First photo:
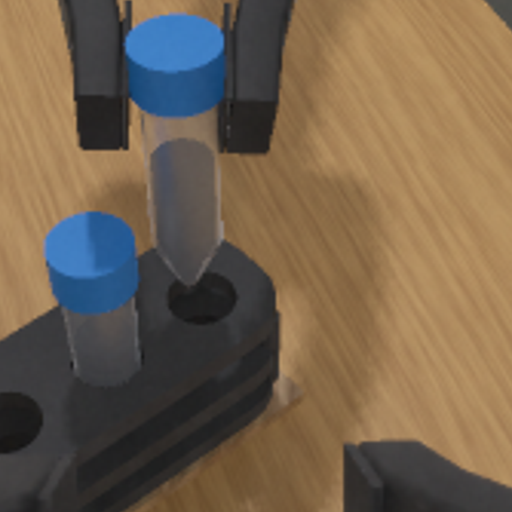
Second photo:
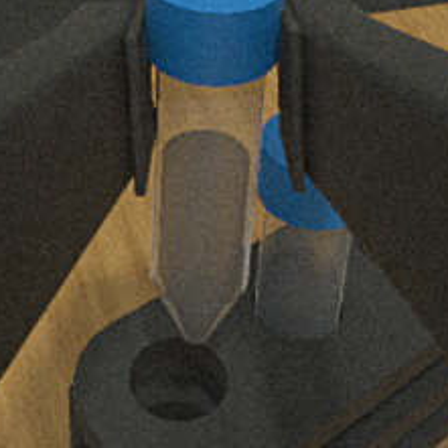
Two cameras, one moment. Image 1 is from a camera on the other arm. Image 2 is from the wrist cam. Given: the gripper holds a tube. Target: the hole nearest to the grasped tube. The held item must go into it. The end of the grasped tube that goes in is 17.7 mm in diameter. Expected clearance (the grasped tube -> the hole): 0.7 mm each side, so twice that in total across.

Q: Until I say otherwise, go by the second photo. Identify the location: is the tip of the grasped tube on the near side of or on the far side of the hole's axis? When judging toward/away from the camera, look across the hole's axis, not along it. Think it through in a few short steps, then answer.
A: The second photo: tip at (195, 334), hole at (178, 377)
The first photo: tip at (189, 279), hole at (201, 297)
Let g be the gap along the axis, d the offset away from the second photo's camera, and s the offset to the right in the second photo
s ≈ 2.9 mm
In the second photo it looks 7.6 mm out along the axis: 0.63 g + 0.77 d - 0.01 s = 7.6
In the first photo it looks 4.7 mm out along the axis: 0.66 g - 0.75 d + 0.05 s = 4.7
Solving: g = 9.4 mm, d = 2.2 mm
Answer: Far side
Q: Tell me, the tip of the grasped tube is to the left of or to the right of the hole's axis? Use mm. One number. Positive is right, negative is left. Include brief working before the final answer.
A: Tip at (195, 334), hole at (178, 377)
Gap along the axis ≈ 9.5 mm
Pushed straight in, it lands at (193, 369)
Its miss has a component of 14.9 px right
Scale that way ≈ 5.2 px/mm
Offset = 14.9 / 5.2 = 2.9 mm
Answer: 2.9
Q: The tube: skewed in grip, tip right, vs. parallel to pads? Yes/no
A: No
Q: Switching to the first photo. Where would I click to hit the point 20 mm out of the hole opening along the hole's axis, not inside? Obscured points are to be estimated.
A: (199, 246)
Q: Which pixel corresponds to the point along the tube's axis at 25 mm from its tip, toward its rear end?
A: (185, 211)
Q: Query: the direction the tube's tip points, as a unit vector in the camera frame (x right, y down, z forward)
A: [0.07, 0.58, 0.81]
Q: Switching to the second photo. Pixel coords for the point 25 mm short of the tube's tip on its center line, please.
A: (201, 234)
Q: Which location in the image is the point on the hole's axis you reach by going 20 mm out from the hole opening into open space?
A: (181, 302)
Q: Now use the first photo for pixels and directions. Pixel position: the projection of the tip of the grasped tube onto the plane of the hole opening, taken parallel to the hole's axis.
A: (190, 303)
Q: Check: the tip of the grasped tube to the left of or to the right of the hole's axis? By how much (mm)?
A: 3.0 mm left
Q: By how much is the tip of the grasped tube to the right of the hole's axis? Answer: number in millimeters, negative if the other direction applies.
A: -3.0
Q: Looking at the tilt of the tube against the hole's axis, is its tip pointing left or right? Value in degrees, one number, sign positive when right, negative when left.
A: 0
